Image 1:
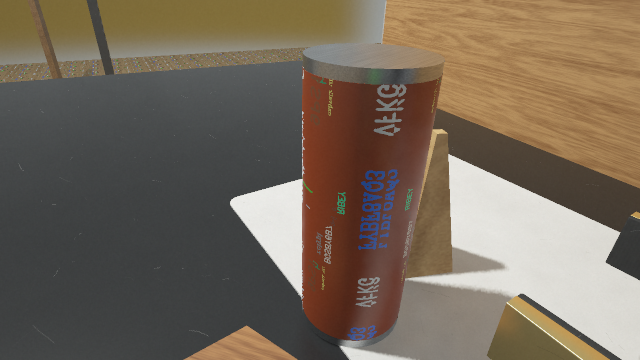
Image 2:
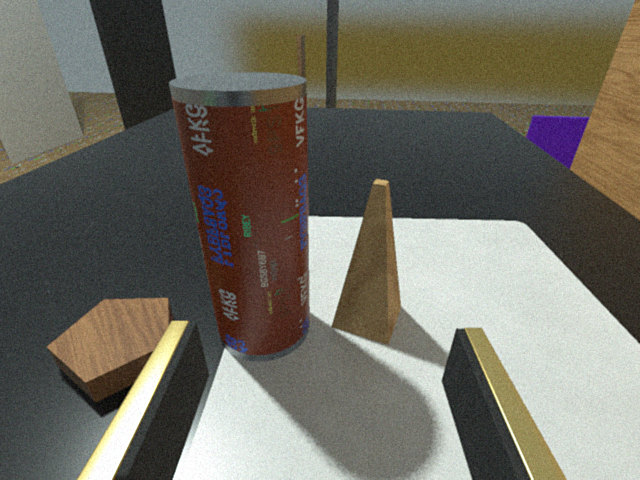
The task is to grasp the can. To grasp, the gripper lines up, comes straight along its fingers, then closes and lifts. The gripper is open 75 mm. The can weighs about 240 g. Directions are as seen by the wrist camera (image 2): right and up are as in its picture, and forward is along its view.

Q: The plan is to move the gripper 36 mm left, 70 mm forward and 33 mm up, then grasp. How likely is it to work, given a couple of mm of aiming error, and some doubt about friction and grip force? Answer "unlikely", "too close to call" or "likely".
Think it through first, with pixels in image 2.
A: Open fingertips: [177, 241] and [325, 243]
Their height above the table: 59 mm
Way in: clear.
The fingers overlap it by 25 mm from their tips.
Width at the pads: 52 mm
Once gripped, the pads press on it about 5° from head-on.
Weight: about 240 g
Center of mass: [255, 227]
The pads can hold that.
Answer: likely

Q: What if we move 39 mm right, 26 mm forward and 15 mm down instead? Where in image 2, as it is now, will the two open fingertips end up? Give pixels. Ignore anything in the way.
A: [329, 367] and [527, 372]

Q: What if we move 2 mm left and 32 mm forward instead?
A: [226, 324] and [414, 328]

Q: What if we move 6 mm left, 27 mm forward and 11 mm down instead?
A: [212, 356] and [407, 361]

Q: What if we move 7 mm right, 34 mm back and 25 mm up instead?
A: [185, 279] and [539, 286]

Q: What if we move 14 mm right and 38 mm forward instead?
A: [267, 321] and [448, 325]

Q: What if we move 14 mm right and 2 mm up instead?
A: [250, 344] and [494, 349]

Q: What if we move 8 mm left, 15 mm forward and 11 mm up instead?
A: [194, 303] and [407, 308]

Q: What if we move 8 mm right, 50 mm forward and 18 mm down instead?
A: [258, 355] and [424, 359]
